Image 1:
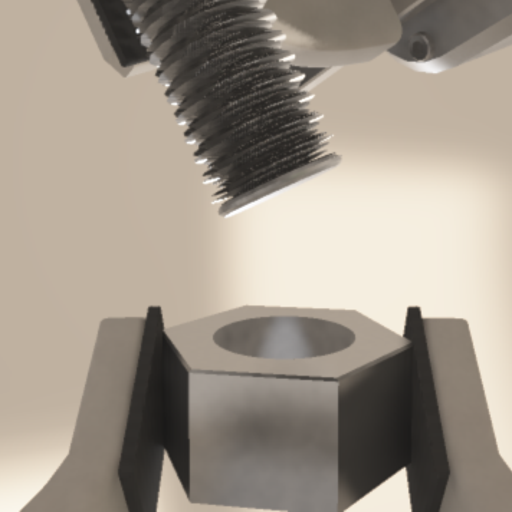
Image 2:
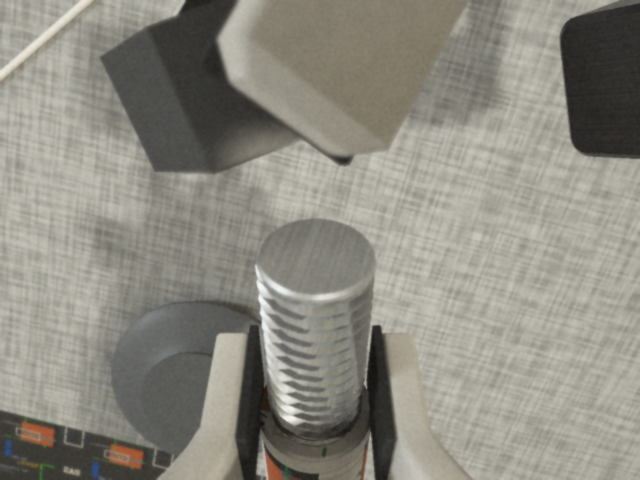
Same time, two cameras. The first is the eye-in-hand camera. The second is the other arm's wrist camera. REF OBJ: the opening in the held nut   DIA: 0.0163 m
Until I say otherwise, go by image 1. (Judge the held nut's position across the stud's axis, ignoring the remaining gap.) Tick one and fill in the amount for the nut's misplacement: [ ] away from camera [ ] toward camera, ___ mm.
Away from camera, 1.7 mm

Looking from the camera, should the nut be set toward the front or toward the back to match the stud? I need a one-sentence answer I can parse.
It should be set toward the front.

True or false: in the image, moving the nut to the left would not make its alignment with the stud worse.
False

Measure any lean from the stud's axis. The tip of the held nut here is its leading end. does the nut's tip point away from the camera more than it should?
no

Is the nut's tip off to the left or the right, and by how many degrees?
The right, 24°

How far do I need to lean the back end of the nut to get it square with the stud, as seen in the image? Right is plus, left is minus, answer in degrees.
24°
